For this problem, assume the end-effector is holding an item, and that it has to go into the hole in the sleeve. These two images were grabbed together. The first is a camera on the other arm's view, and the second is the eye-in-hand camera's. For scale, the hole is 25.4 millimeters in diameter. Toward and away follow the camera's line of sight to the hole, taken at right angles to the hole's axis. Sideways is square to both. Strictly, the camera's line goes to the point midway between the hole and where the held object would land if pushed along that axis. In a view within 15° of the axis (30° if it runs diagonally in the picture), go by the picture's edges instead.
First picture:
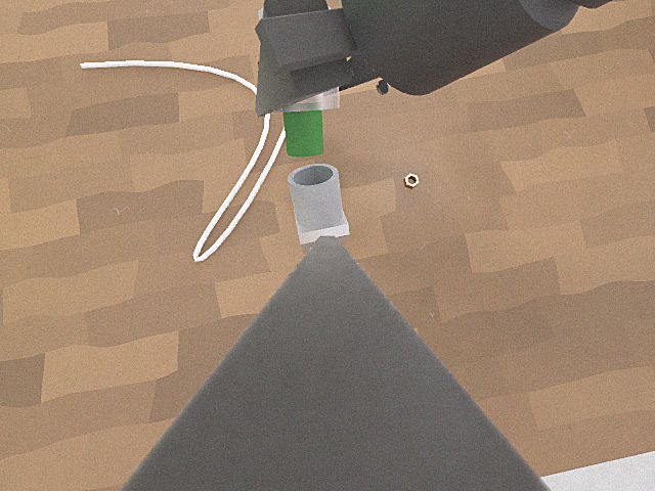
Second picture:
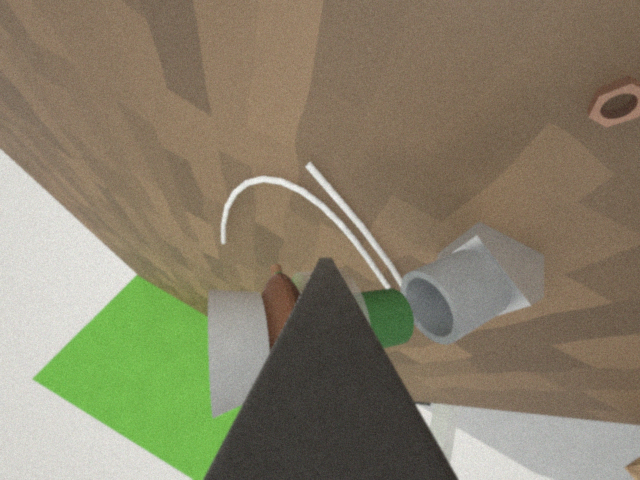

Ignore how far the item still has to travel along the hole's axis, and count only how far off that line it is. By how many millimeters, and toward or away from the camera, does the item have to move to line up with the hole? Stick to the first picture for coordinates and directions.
2 mm toward the camera.

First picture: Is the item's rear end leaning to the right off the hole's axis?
yes

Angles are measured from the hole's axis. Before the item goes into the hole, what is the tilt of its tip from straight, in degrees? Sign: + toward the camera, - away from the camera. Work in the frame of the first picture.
+13°

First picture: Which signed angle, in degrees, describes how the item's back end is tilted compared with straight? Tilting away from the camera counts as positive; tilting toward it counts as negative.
+13°

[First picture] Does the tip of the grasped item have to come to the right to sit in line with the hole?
yes

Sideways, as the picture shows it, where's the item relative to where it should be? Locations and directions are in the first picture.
Too far left
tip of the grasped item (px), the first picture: (305, 153)
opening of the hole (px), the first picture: (312, 175)
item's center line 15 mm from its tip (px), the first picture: (303, 127)
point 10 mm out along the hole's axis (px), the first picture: (310, 160)
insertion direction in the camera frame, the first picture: [0.12, 0.77, 0.63]
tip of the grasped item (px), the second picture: (396, 315)
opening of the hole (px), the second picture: (426, 307)
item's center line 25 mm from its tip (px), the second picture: (342, 325)
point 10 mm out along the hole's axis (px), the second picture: (408, 316)
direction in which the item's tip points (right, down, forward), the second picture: [0.93, -0.04, 0.37]
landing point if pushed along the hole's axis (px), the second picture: (420, 302)
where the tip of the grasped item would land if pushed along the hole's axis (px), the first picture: (309, 173)

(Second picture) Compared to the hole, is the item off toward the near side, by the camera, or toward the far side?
Toward the far side, 2 mm.

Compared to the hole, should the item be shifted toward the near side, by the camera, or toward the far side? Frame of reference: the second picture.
Toward the near side, 2 mm.
